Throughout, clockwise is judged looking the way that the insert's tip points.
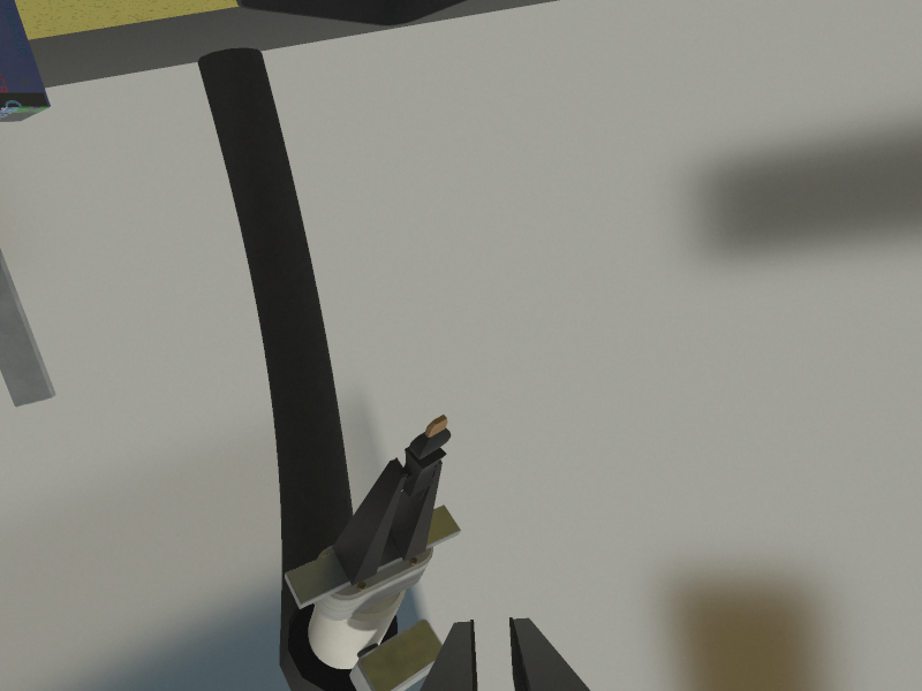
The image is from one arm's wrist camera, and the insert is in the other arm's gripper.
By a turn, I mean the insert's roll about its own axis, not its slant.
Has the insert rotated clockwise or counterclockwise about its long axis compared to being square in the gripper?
clockwise
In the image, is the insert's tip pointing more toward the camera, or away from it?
toward
